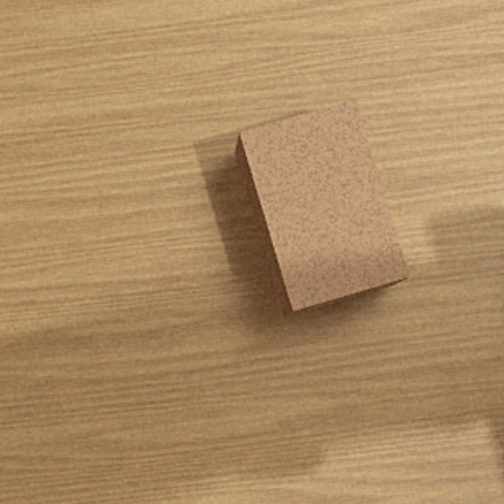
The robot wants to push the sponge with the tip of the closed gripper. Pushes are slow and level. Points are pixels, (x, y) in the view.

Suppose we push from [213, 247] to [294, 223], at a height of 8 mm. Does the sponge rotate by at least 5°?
No
